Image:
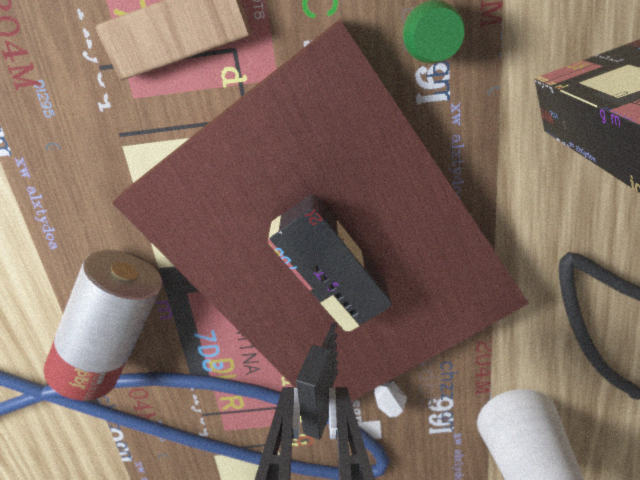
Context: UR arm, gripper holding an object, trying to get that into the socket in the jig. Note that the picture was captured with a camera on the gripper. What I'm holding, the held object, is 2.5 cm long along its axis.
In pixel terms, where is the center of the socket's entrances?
(335,291)
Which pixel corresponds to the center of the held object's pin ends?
(335,348)
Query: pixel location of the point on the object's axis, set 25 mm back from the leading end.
(308,412)
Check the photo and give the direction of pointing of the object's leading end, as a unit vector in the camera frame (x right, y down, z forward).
[0.36, -0.64, 0.68]
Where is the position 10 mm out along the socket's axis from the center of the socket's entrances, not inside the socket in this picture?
(336,305)
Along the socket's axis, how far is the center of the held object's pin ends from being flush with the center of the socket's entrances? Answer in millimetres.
37 mm
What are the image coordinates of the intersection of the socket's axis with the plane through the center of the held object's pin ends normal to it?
(339,350)
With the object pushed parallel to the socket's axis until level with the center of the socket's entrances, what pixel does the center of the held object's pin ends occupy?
(332,289)
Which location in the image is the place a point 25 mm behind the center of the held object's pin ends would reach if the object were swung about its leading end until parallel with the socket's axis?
(338,401)
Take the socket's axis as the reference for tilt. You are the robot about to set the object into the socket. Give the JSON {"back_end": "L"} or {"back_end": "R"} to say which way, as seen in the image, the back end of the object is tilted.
{"back_end": "L"}
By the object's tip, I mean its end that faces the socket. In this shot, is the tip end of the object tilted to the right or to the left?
It's tilted to the right.
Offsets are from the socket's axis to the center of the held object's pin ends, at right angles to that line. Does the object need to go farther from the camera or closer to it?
Farther from the camera, by 1 mm.
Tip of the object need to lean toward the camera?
No
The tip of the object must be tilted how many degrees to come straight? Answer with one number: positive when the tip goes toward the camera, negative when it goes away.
-15°
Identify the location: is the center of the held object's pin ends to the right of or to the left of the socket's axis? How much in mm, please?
left, 1 mm
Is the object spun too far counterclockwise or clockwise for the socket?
Clockwise
